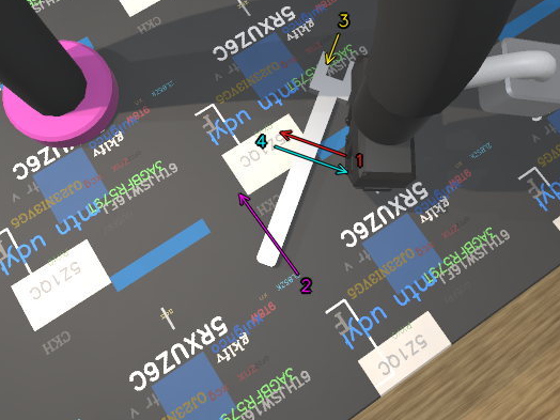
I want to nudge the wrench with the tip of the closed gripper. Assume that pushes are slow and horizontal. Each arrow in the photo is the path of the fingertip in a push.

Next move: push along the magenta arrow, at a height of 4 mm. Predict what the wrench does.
It slides, and turns clockwise by about 30° (seen from above).
